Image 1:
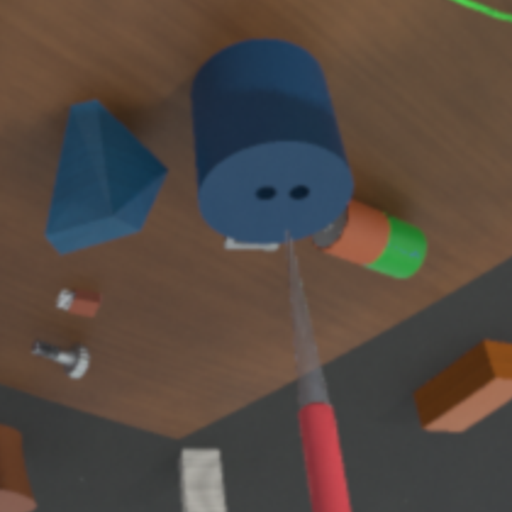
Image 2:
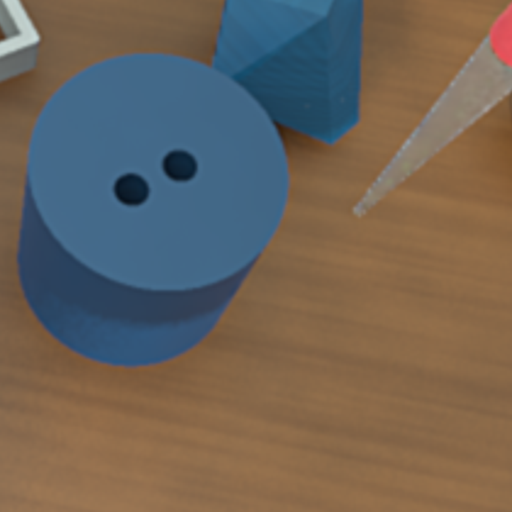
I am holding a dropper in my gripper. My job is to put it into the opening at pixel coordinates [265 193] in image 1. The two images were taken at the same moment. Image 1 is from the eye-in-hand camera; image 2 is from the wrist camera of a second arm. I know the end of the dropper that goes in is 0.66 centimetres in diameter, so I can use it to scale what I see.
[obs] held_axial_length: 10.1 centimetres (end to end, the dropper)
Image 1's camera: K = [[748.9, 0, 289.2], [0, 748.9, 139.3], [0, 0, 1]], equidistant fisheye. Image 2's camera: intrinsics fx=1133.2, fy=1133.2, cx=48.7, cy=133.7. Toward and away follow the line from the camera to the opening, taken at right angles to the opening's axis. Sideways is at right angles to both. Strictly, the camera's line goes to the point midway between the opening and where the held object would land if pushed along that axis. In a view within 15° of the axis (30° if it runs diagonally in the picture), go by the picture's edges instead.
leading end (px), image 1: (287, 231)
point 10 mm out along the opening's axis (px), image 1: (269, 216)
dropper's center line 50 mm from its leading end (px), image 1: (314, 403)
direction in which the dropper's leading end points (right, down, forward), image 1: [-0.12, -0.67, 0.73]
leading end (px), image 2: (358, 211)
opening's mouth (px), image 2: (179, 165)
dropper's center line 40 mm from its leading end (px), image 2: (473, 91)
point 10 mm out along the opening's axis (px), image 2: (188, 143)
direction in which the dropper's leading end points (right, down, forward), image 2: [-0.11, 0.43, 0.90]
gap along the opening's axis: 42.5 mm
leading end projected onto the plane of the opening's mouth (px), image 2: (288, 300)
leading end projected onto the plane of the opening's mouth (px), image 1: (267, 119)
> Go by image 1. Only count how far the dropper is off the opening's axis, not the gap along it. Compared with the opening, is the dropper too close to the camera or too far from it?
Too close
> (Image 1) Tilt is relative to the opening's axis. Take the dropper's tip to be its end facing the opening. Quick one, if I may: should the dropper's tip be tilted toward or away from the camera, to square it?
Toward
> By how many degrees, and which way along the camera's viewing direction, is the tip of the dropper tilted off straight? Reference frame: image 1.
3° away from the camera
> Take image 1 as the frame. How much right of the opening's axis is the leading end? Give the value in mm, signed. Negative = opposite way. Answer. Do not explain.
4.3
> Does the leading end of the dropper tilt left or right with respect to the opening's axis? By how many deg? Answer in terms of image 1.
right, 1°
